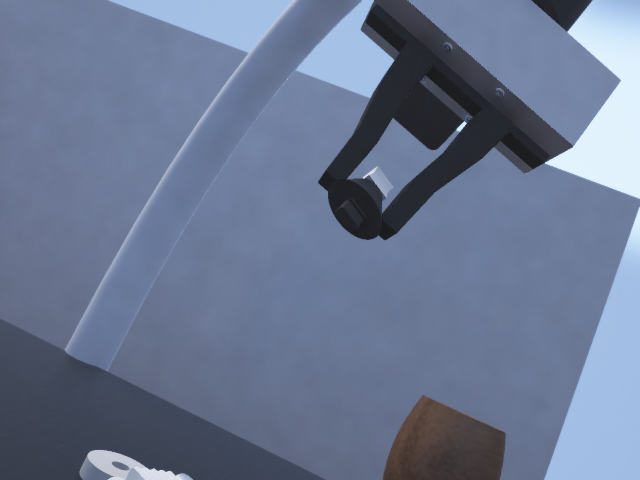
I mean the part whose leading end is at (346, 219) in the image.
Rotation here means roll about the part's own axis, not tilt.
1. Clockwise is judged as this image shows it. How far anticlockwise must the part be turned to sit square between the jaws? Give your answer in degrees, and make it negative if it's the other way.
12
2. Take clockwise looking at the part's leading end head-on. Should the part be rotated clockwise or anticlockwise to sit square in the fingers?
anticlockwise
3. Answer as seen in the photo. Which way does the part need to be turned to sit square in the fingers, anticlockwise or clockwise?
anticlockwise
